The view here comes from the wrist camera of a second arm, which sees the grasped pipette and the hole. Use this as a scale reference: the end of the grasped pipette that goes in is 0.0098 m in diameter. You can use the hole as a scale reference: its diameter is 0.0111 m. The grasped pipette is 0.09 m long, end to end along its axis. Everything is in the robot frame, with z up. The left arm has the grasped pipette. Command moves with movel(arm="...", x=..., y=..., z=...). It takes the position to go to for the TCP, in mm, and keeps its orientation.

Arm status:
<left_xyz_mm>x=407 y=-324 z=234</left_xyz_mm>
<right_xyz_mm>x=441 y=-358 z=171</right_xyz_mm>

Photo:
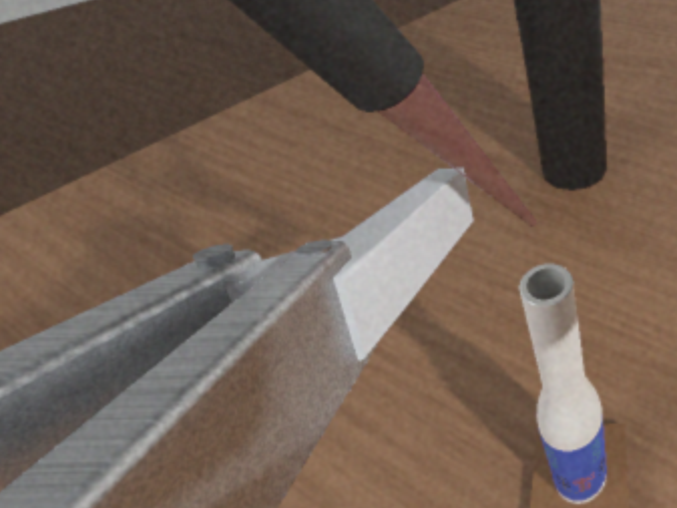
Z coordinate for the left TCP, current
234 mm

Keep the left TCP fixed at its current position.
movel(arm="left", x=407, y=-324, z=234)

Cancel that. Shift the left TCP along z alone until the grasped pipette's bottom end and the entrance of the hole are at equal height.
movel(arm="left", x=407, y=-324, z=211)
